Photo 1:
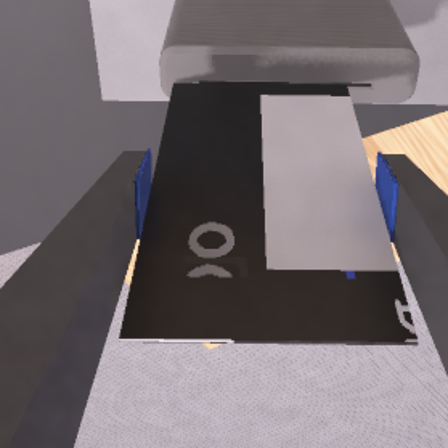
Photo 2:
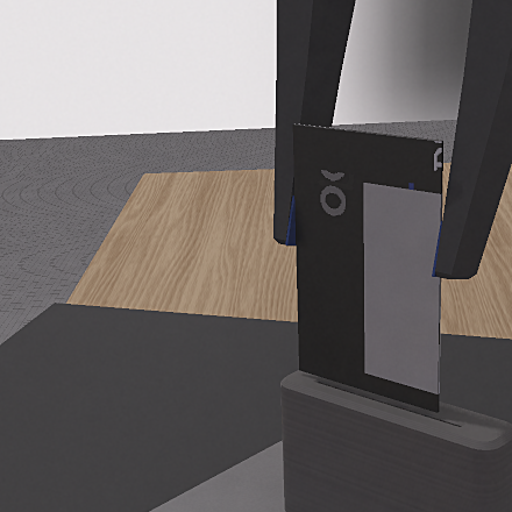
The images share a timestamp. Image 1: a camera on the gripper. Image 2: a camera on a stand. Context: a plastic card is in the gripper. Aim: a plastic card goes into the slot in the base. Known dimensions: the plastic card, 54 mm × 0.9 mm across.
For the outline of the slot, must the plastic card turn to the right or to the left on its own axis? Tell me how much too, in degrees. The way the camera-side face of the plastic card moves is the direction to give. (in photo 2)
0°

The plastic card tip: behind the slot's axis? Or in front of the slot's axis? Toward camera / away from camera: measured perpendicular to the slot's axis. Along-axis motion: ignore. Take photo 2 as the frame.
behind

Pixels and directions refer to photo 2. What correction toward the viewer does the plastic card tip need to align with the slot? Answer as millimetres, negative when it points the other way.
5.5
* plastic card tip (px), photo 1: x=260, y=84
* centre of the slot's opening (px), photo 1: x=285, y=85
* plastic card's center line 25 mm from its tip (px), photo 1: x=261, y=134
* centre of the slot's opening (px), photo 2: x=385, y=401
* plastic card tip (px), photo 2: x=365, y=390
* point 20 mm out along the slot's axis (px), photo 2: x=385, y=344
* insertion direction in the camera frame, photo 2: [0.09, 0.94, 0.32]
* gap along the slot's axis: 1.4 mm
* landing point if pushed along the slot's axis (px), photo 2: x=365, y=394
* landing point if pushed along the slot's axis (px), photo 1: x=260, y=82
